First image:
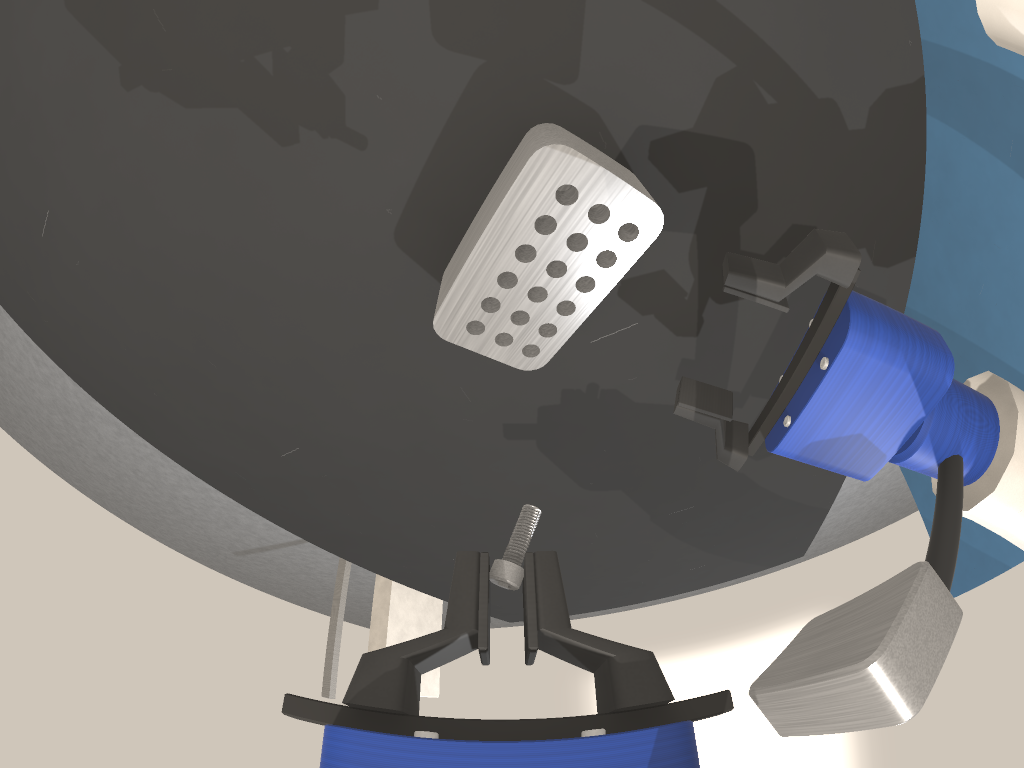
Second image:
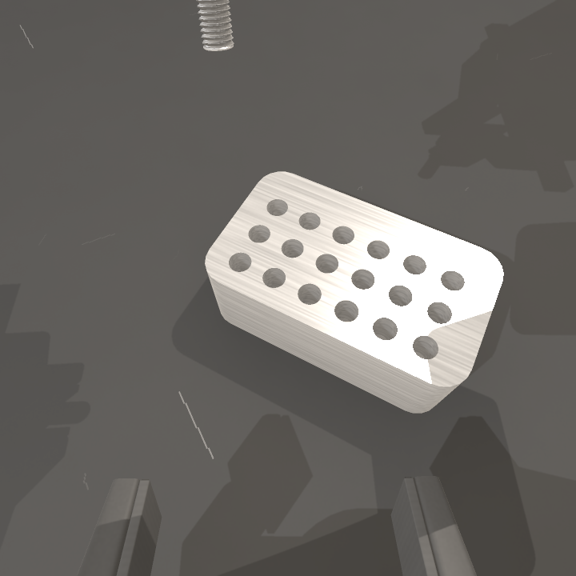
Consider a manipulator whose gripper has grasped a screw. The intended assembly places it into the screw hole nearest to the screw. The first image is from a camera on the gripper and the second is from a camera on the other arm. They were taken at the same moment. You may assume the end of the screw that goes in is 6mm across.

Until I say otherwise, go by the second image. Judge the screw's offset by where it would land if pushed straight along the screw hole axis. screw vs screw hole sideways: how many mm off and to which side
4 mm, right
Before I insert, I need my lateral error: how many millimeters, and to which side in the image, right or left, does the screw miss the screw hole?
4 mm, right
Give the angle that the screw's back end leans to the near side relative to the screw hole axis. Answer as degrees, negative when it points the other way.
-21
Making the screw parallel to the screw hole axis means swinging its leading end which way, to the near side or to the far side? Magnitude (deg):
Far side, 21 deg
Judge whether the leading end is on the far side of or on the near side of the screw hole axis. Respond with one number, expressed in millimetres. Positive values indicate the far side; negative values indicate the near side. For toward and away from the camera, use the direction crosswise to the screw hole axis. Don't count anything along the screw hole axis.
+2
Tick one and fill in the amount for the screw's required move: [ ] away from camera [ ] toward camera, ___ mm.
Toward camera, 2 mm
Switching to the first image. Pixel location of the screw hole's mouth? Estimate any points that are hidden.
(531, 351)
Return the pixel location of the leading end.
(532, 509)
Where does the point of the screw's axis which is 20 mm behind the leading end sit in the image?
(509, 568)
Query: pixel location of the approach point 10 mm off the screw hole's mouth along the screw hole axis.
(532, 368)
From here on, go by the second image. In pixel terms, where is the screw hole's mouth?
(240, 262)
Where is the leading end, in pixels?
(218, 47)
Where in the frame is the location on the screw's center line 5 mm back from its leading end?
(214, 17)
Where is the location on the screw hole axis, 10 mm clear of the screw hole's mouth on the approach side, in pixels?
(236, 245)
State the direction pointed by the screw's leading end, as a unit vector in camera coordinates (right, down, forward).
[0.04, 0.76, 0.65]
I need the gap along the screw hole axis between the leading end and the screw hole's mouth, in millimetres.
72 mm
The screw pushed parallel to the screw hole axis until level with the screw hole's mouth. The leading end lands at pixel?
(250, 254)
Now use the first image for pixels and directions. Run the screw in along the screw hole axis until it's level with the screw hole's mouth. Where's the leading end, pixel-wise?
(524, 344)
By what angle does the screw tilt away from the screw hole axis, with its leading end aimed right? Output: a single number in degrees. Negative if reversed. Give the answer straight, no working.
+21
